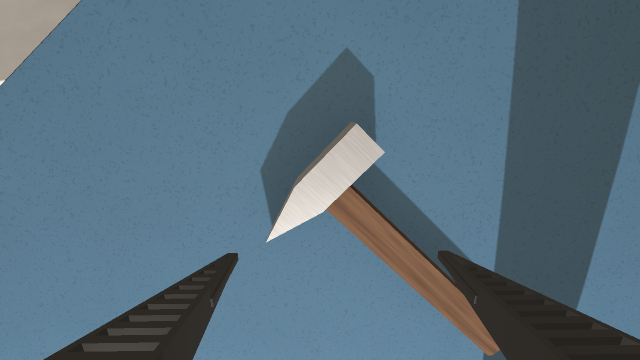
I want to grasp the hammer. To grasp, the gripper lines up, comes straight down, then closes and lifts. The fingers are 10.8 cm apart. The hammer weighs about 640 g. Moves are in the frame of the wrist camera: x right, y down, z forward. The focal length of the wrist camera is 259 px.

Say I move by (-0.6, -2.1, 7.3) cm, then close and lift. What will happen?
It slips out of the fingers as they lift.

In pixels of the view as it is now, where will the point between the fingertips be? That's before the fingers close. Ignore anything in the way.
(324, 204)

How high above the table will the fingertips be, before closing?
1.0 cm

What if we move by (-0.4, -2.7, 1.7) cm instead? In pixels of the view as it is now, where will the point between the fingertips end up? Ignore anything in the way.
(329, 203)

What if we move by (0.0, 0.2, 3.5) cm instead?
(334, 243)

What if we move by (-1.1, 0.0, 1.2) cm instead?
(317, 249)

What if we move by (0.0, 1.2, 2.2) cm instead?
(335, 264)

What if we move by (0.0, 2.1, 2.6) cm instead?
(335, 276)

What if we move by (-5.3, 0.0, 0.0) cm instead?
(239, 255)

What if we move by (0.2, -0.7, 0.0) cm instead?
(342, 243)

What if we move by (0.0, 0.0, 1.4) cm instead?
(336, 248)
